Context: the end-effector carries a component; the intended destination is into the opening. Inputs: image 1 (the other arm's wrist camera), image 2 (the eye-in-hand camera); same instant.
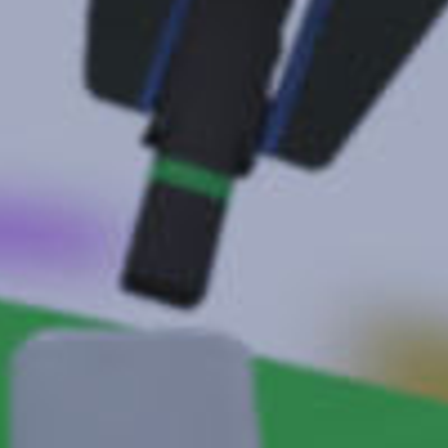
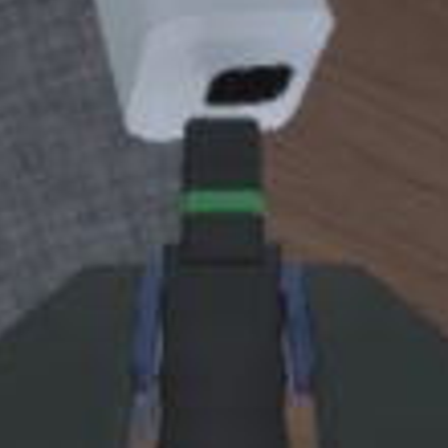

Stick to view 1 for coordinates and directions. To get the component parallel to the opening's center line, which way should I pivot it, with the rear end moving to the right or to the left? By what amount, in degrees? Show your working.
Leading end at (161, 293)
30 mm back along its center line: (218, 74)
If it were straight, that would be at (146, 85)
The difference has a component of 71.2 px to the right
At about 8.31 px/mm, that's 71.2 / 8.31 = 8.6 mm
Its rear end leans asin(8.6 / 30) = 17° that way, so its leading end points to the left
Answer: left, 17°
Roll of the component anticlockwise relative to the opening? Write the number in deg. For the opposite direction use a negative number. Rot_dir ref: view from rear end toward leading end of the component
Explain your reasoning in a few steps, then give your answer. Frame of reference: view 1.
Across its leading end, its midline runs from (122, 281) to (199, 305)
Matched to the opening, that would run from (121, 284) to (200, 303)
So it's rolled about 11° anticlockwise
Answer: 11
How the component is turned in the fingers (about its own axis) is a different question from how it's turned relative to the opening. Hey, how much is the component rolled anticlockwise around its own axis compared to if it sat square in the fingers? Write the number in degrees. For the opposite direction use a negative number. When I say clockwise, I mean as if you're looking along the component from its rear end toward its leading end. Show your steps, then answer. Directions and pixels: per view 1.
Across its leading end, its midline runs from (122, 281) to (199, 305)
Square in the fingers, that would run from (122, 281) to (199, 305)
So it's rolled about 0°
Answer: 0
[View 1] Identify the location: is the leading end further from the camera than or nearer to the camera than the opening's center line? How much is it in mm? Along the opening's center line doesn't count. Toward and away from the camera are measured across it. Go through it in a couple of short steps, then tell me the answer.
View 1: leading end at (161, 293), opening at (103, 374)
View 2: leading end at (222, 134), opening at (249, 86)
Let g be the gap along the axis, d the offset away from view 1's camera, and s the offset to the right in view 1
s ≈ 6.7 mm
In view 1 it looks 8.7 mm out along the axis: 0.9 g - 0.44 d + 0.01 s = 8.7
In view 2 it looks 4.5 mm out along the axis: 0.85 g + 0.47 d - 0.24 s = 4.5
Solving: g = 8.5 mm, d = -2.3 mm
Answer: nearer, 2.3 mm
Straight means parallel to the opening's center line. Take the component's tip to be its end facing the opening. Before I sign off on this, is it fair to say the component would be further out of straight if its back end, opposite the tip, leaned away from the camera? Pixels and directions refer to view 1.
No
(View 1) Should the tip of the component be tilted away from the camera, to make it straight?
No
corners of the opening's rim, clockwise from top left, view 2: (216, 71), (295, 64), (280, 101), (204, 108)
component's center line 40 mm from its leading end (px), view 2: (223, 428)
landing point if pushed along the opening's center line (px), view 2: (205, 78)
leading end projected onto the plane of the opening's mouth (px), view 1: (165, 361)
